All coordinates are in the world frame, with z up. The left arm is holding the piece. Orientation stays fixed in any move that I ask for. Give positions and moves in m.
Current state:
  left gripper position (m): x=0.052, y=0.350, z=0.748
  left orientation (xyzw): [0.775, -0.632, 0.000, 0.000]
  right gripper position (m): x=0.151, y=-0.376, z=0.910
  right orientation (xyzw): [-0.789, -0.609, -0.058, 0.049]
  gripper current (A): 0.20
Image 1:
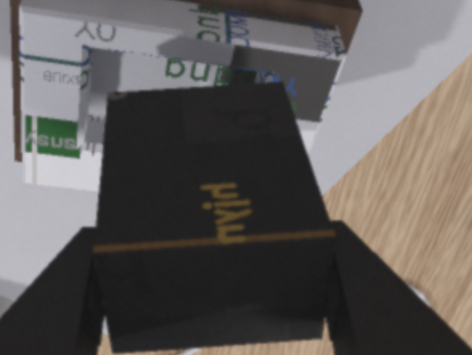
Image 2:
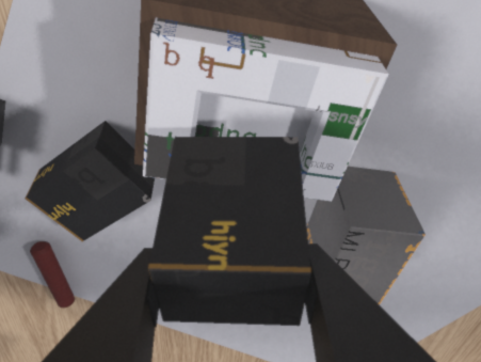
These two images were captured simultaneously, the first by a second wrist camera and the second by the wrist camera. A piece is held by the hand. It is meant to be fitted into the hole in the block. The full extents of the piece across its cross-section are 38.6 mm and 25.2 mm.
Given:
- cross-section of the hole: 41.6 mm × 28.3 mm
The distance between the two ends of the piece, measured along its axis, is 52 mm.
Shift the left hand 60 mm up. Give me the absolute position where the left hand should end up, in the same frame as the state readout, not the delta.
x=0.052, y=0.350, z=0.808
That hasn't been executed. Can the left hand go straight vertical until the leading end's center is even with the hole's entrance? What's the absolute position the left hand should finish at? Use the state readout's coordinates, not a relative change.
x=0.052, y=0.350, z=0.736
